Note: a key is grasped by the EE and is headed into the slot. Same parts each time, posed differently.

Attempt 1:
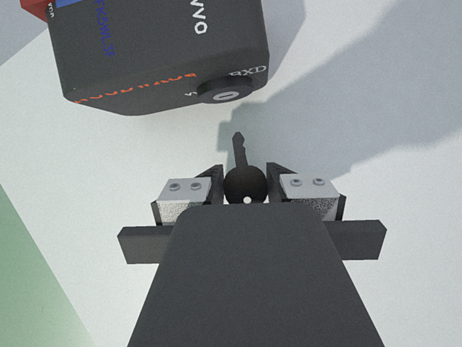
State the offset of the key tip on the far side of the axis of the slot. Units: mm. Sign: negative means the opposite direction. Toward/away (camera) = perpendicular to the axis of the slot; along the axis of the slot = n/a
7.5
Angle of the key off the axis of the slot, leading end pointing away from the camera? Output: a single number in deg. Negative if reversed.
1
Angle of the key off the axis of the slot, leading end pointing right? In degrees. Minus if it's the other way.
2
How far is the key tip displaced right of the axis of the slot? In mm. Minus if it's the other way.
2.7
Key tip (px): (237, 132)
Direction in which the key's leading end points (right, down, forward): [-0.14, -0.99, -0.05]

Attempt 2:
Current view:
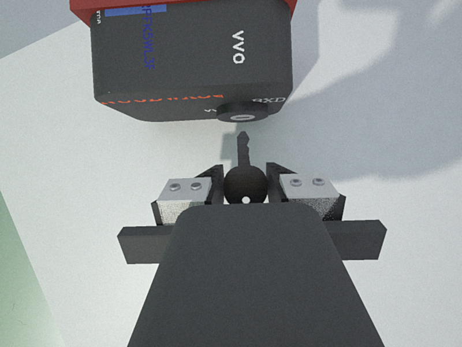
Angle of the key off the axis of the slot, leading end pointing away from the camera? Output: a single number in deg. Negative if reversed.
0
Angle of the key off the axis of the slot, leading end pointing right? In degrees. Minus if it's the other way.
0
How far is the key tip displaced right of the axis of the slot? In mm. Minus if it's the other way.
0.0
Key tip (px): (243, 131)
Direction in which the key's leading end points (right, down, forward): [-0.04, -1.00, -0.02]

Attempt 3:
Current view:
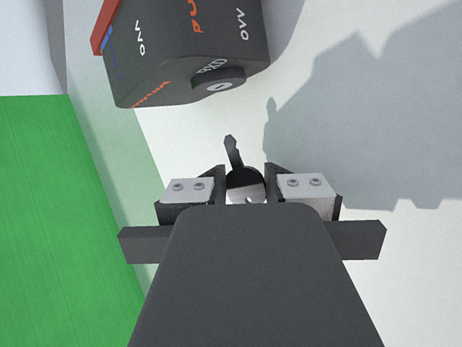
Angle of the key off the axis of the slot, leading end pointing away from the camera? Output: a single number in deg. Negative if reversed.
-1
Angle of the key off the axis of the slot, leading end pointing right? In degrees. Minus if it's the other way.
-7
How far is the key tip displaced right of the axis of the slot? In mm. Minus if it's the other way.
-0.5
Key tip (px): (227, 134)
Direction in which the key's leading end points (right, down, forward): [-0.32, -0.94, -0.16]

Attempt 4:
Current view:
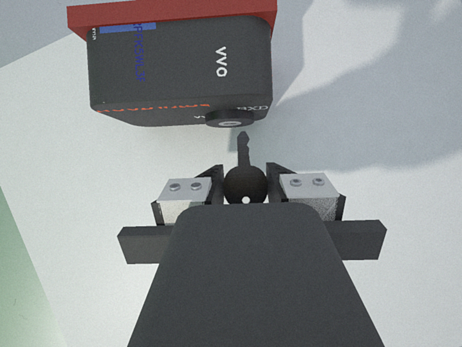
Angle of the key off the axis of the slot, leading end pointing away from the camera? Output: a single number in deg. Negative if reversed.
0
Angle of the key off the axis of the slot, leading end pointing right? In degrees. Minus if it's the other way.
0
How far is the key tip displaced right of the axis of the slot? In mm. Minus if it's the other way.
7.1
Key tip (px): (243, 131)
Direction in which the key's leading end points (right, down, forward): [-0.04, -1.00, -0.02]
